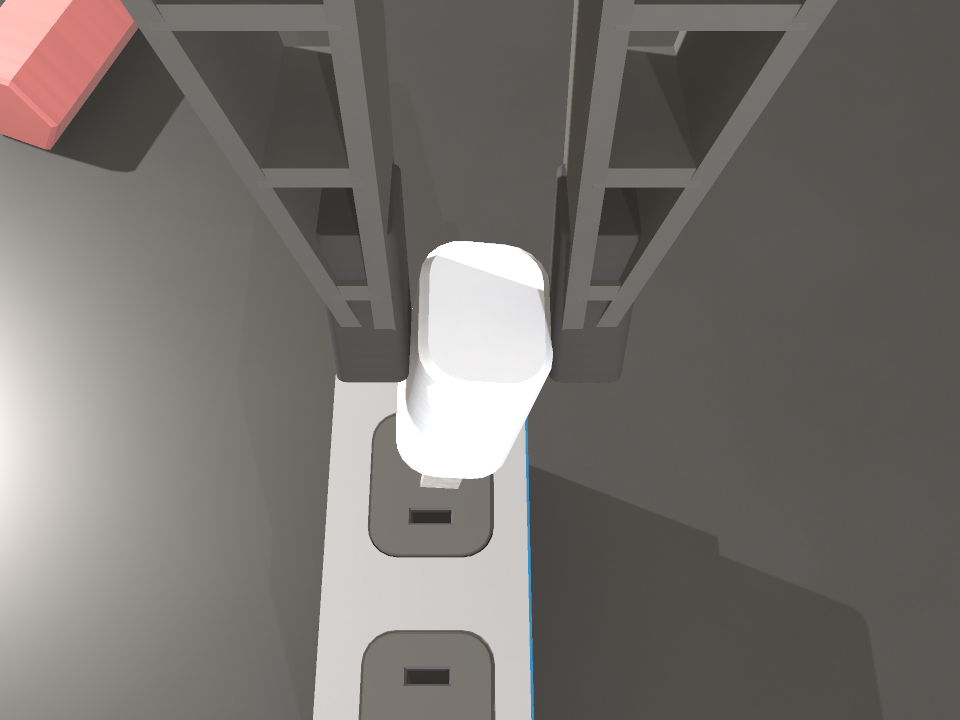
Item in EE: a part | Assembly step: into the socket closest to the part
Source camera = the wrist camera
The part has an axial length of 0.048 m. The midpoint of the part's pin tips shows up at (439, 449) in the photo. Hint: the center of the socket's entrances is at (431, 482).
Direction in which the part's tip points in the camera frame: [-0.16, 0.45, 0.88]
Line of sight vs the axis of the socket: 20°
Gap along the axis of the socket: 0.014 m
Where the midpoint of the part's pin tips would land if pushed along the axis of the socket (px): (442, 477)
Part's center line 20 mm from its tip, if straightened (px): (435, 401)
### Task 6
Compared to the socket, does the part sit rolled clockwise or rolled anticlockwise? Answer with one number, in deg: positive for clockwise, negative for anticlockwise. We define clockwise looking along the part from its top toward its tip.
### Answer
0
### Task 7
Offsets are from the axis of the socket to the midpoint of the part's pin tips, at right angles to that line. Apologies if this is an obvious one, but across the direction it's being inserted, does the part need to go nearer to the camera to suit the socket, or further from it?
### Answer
nearer
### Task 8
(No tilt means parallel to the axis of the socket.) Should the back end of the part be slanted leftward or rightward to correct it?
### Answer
It should be slanted leftward.
